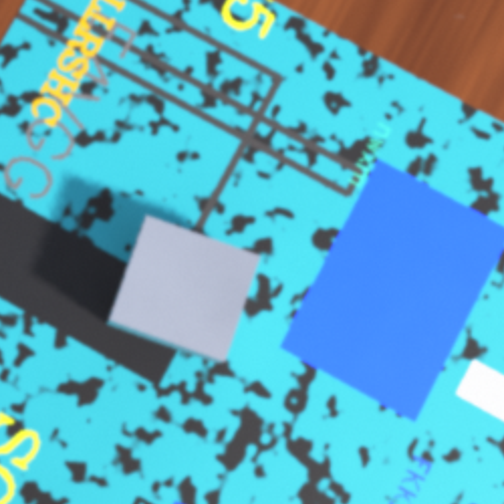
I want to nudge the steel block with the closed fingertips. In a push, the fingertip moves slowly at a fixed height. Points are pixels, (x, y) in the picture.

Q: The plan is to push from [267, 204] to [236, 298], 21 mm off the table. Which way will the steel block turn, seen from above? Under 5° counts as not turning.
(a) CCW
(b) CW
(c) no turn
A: b
